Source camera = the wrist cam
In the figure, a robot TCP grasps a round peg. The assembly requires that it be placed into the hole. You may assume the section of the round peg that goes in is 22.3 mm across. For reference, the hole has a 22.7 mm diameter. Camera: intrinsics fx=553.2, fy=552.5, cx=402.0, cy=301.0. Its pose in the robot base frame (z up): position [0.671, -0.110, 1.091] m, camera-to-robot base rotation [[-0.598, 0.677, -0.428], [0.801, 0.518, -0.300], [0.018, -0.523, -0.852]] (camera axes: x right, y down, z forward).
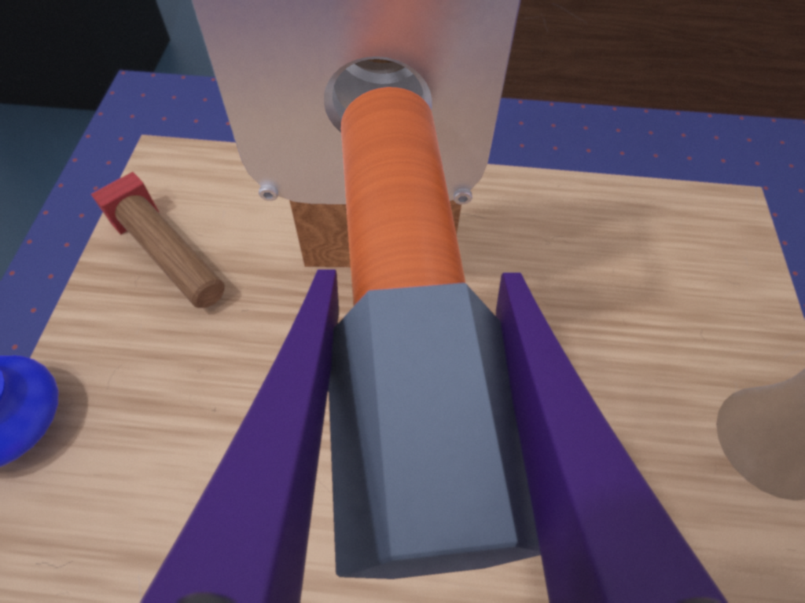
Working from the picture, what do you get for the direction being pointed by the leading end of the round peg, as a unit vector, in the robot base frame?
[-0.73, -0.68, 0.01]
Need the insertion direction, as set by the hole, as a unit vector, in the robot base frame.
[-0.81, -0.59, 0.00]
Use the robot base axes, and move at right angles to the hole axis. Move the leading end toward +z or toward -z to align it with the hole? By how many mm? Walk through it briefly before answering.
Move to the right ≈ -2.3 mm, along [-0.59, 0.81, -0.05]
Move further from the camera ≈ -0.4 mm, along [0.03, -0.04, -1.00]
z: -2.3 × -0.05 + -0.4 × -1.0 = 0.5 mm
Answer: +z, 0.5 mm
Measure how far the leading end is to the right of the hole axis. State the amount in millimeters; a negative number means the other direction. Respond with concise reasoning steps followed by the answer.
Leading end at (386,120), hole at (378,105)
Gap along the axis ≈ 5.1 mm
Pushed straight in, it lands at (387,106)
Its miss has a component of 9.2 px to the right
Scale that way ≈ 4.06 px/mm
Offset = 9.2 / 4.06 = 2.3 mm
Answer: 2.3
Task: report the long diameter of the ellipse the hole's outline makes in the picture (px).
92 px
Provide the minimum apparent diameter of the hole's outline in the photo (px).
76 px
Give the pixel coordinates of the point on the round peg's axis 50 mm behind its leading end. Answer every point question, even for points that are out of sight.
(409,295)
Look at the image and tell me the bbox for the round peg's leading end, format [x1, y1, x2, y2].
[349, 89, 423, 149]
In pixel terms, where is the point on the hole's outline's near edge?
(379,64)
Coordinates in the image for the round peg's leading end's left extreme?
(348,121)
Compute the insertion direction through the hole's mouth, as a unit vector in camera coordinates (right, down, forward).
[0.01, -0.85, 0.52]
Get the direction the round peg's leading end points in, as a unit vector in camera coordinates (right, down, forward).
[-0.11, -0.85, 0.51]
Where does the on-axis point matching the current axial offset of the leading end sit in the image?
(377,119)
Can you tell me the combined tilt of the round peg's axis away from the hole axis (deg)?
7 deg
